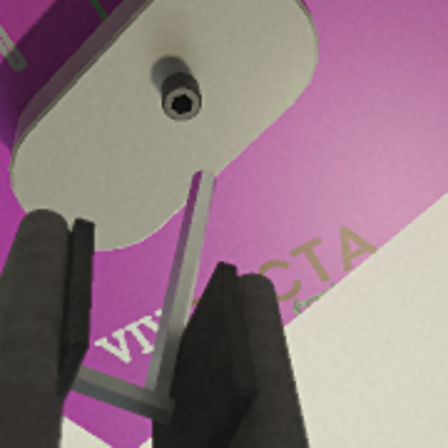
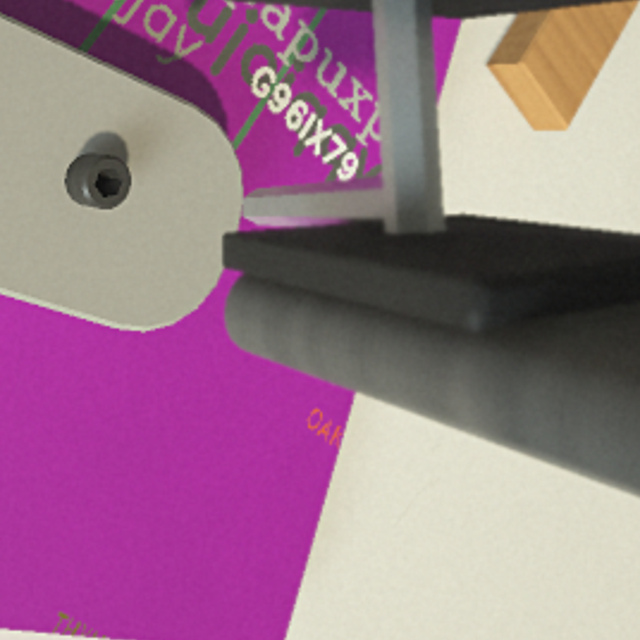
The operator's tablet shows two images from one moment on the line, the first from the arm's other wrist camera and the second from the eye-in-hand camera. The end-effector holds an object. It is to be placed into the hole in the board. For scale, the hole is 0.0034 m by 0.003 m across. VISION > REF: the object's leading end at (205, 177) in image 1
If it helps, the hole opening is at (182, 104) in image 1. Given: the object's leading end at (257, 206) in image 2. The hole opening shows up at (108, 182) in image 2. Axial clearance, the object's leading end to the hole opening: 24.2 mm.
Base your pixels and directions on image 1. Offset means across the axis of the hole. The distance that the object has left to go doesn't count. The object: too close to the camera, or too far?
Too close

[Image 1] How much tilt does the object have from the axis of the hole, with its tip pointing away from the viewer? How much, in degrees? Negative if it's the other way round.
-15

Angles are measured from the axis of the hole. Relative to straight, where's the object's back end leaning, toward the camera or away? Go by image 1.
It's leaning away from the camera.

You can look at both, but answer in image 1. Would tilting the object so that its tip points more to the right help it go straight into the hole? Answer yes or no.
no

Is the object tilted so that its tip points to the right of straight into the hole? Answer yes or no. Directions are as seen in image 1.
yes

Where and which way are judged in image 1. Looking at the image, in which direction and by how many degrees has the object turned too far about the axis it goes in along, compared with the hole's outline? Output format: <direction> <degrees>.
counterclockwise 22

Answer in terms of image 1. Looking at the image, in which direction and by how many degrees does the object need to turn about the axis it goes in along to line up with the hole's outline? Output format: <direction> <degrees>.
clockwise 22

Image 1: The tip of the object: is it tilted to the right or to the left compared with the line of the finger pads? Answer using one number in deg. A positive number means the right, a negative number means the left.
6

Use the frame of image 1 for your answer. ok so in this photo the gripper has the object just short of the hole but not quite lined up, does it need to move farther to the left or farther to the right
farther to the left
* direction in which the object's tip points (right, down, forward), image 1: [0.21, -0.71, 0.67]
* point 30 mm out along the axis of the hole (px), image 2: (280, 206)
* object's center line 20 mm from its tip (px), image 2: (336, 204)
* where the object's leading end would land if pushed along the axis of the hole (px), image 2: (125, 187)
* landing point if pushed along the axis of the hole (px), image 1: (191, 94)

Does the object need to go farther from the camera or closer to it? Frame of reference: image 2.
Closer to the camera, by 2 mm.

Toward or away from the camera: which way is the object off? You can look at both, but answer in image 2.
Away from the camera
